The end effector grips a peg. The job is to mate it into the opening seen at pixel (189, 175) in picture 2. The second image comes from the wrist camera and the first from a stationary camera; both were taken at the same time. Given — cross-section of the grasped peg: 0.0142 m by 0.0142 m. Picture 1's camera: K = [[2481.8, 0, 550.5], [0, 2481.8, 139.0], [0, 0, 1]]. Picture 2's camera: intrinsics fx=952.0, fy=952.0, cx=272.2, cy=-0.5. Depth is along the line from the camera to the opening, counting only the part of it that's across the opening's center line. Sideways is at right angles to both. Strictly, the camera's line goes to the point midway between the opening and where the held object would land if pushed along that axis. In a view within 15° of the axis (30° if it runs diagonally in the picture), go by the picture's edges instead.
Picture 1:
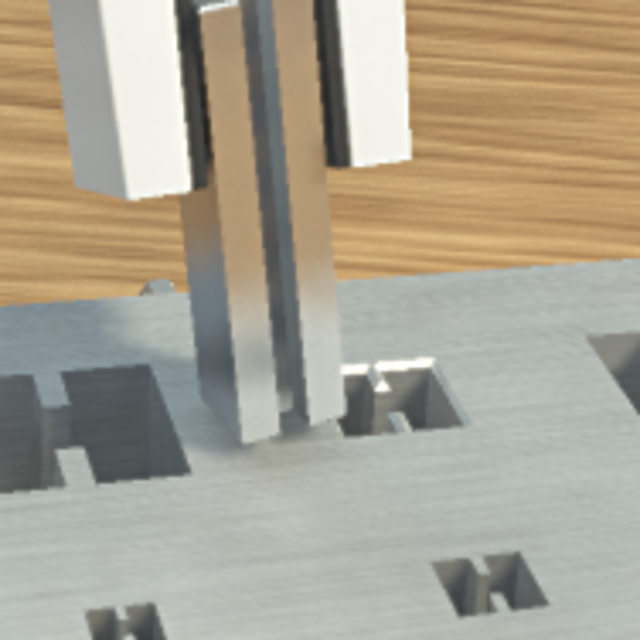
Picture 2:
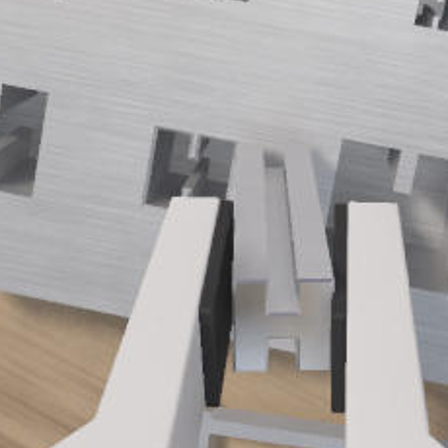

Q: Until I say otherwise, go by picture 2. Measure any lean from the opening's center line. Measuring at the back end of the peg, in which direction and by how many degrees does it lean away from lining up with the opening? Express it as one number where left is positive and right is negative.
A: -7.8°

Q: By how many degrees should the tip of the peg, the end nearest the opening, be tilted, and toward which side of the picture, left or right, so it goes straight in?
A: 7.8° to the right

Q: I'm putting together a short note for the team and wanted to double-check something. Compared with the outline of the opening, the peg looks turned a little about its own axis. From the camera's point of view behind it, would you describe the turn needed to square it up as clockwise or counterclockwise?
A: Clockwise

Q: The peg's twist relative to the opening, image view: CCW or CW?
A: CCW

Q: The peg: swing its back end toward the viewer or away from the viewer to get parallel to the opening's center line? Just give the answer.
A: Toward

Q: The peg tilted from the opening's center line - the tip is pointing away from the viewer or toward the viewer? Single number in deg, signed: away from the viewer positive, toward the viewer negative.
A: -2.6

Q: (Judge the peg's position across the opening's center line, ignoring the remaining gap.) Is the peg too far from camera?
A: No

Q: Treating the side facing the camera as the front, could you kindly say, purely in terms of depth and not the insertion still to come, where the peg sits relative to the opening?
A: In front of it

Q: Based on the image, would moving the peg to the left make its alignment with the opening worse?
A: No

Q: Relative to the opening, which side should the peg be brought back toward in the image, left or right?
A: Left
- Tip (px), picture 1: (272, 408)
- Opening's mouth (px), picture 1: (389, 397)
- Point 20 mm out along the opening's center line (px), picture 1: (400, 263)
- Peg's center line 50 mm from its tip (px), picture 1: (238, 44)
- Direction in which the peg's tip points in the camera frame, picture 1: [0.04, 0.92, 0.39]
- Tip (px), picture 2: (272, 176)
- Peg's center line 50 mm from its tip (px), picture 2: (281, 298)
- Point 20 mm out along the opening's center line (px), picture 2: (171, 204)
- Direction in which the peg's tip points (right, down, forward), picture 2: [-0.03, -0.18, 0.98]
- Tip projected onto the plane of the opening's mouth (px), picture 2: (273, 173)
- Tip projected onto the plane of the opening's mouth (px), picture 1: (271, 424)

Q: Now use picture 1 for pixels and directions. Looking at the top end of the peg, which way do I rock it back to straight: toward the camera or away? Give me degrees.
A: Toward the camera, 2.2°

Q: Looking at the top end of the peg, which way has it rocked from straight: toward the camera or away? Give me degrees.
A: Away from the camera, 2.2°
